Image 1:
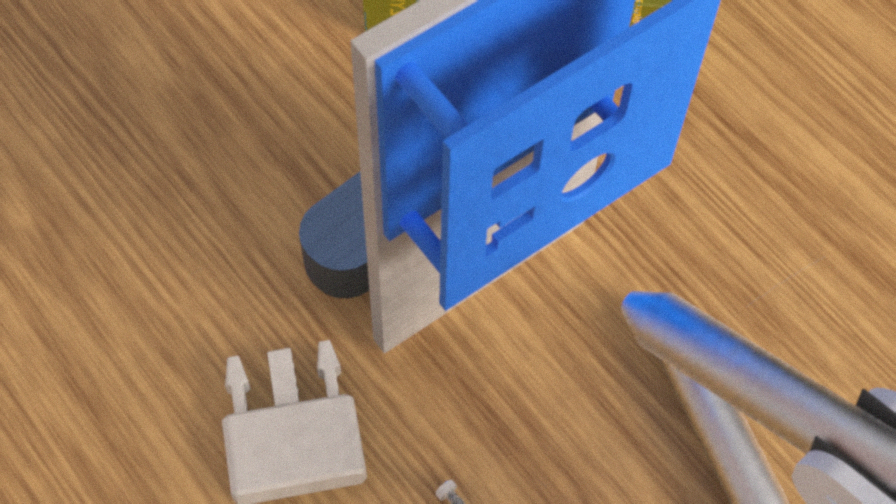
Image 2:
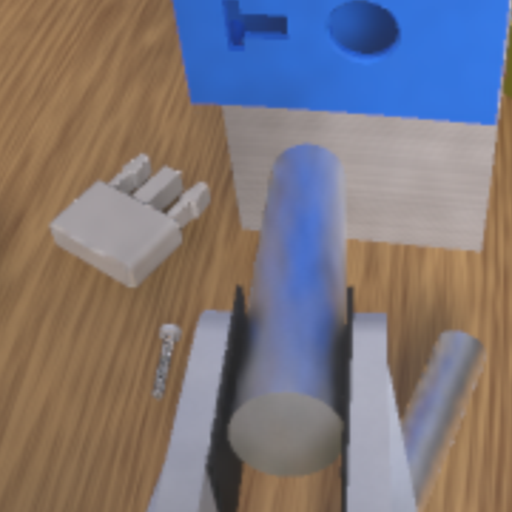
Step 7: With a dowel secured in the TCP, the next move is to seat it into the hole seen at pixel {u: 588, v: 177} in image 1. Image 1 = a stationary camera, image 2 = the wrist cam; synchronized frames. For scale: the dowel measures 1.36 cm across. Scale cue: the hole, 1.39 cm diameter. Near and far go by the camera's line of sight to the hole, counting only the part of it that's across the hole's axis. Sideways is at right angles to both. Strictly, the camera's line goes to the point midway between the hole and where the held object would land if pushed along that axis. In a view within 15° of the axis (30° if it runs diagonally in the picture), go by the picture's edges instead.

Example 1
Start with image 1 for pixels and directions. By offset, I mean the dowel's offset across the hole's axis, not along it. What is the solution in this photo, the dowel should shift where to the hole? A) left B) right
B
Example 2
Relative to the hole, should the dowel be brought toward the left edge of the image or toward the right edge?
It should be brought toward the right edge.
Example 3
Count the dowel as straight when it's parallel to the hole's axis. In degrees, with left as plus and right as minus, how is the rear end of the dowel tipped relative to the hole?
-15°
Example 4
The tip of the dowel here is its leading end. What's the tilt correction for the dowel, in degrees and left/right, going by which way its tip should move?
15° right
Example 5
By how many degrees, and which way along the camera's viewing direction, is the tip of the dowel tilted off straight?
13° away from the camera
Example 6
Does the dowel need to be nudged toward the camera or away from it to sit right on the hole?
Toward it
